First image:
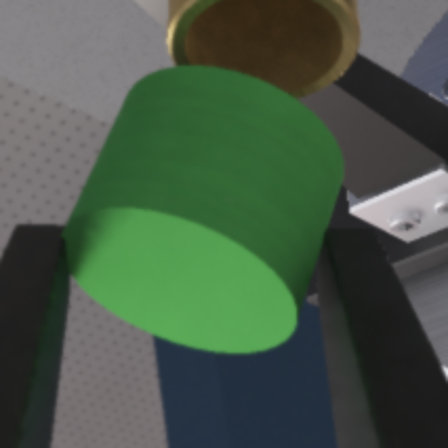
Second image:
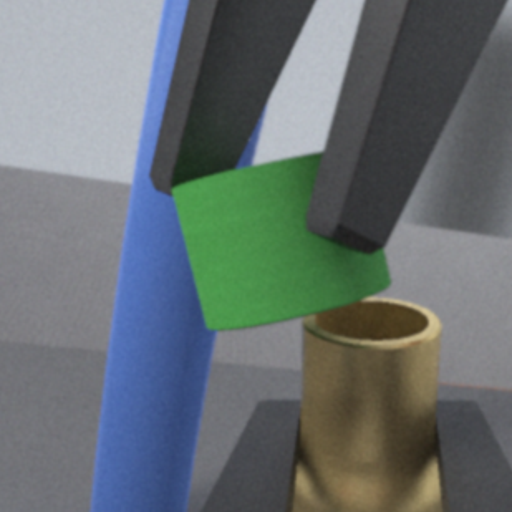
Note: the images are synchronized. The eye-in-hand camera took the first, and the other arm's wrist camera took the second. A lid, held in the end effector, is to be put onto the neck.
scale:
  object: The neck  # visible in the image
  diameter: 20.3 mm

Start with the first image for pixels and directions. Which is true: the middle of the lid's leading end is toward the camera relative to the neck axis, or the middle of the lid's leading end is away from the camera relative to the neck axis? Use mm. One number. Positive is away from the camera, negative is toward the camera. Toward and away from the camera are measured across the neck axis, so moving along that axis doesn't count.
11.2
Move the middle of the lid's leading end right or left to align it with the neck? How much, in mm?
3.7 mm right
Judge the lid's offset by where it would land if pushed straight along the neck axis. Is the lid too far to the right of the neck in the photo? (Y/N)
N
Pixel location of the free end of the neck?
(264, 45)
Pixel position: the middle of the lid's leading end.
(232, 142)
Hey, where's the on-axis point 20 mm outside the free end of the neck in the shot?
(270, 203)
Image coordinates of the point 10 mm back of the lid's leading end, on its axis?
(203, 215)
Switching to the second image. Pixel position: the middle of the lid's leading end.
(300, 305)
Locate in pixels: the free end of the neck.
(371, 319)
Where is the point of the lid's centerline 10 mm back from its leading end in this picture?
(283, 233)
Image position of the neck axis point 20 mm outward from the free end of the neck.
(376, 182)
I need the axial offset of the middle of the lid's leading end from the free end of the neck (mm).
4.1
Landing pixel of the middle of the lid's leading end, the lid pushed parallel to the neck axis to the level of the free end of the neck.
(300, 333)
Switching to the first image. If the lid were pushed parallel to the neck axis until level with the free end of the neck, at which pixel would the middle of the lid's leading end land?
(232, 113)
